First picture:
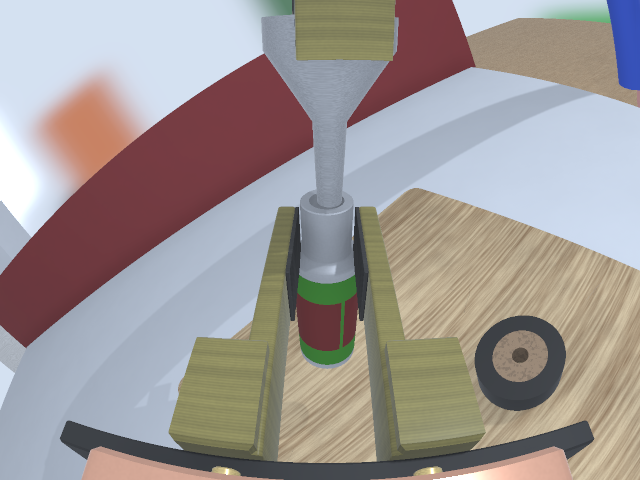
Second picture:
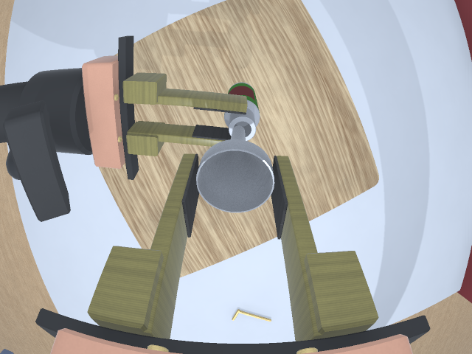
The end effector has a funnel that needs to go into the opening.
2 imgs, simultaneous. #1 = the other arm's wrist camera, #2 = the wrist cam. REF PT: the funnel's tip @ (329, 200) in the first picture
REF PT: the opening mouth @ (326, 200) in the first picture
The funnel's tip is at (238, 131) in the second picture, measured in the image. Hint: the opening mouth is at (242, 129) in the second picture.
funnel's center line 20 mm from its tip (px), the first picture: (329, 148)

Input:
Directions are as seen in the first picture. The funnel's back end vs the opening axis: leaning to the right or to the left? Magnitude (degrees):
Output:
0°

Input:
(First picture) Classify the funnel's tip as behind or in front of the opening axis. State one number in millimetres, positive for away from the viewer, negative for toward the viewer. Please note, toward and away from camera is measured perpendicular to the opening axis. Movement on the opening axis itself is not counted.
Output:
-3

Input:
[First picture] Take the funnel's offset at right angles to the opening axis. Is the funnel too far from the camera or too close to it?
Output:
Too close to the camera, by 3 mm.
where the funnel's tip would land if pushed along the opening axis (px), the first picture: (329, 203)
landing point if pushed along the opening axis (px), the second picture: (238, 130)
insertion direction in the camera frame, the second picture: [-0.01, -0.57, 0.82]
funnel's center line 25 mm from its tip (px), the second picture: (237, 147)
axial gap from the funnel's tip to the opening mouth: 1 mm
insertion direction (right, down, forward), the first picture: [0.00, 0.81, 0.59]
